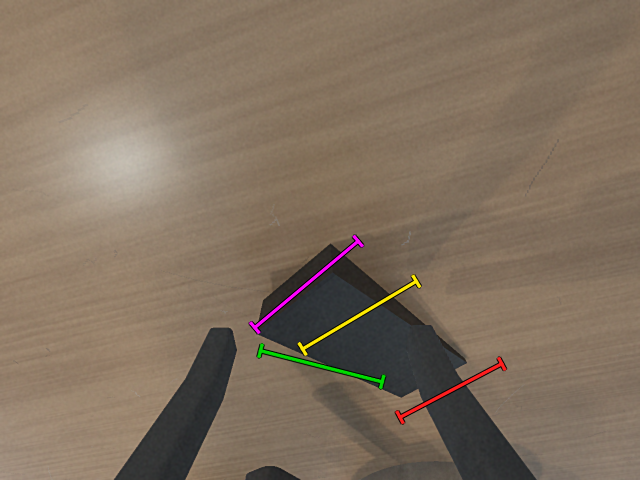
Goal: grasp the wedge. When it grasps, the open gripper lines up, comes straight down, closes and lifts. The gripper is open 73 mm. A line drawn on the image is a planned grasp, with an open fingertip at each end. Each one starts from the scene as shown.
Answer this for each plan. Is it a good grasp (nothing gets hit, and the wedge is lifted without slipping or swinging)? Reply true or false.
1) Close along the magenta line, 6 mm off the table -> true
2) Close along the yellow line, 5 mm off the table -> true
